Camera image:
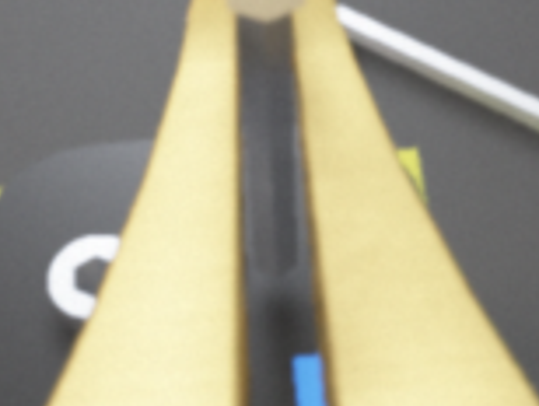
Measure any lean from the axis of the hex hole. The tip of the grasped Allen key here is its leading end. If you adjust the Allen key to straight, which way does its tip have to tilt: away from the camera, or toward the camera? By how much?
Toward the camera, 2.3 degrees
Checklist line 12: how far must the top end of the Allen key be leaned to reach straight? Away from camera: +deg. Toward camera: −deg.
2.3°
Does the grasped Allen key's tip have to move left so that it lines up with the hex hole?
yes
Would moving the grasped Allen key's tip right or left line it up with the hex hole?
left
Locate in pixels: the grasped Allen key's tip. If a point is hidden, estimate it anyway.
x=275, y=257
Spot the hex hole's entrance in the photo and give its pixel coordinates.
x=95, y=275
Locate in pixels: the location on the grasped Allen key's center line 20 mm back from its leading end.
x=270, y=146
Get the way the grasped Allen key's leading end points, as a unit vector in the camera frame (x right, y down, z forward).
[0.01, 0.69, 0.72]
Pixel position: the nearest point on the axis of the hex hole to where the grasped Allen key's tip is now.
x=94, y=274
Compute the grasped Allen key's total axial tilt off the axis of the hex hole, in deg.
2.3
